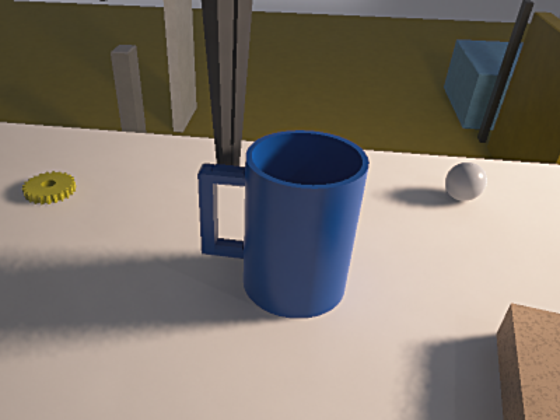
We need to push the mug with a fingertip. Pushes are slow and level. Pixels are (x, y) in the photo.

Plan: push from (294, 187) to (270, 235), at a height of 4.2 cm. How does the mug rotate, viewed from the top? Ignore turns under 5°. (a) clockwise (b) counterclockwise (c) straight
b
